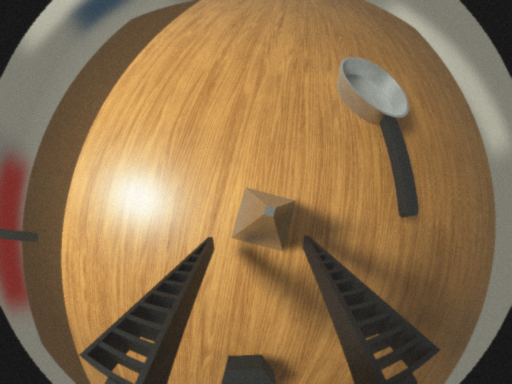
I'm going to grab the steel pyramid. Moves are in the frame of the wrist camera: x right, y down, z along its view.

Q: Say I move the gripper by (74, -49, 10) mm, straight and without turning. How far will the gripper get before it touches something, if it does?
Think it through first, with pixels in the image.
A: Path of the gripper's tip: (258, 243) to (342, 182)
Height above the table: 22 mm to 22 mm
After 22 mm, a finger hits the steel pyramid at (236, 234).
Answer: About 22 mm

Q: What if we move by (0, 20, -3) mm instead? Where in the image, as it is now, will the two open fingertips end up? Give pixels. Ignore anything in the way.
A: (214, 267) and (302, 266)
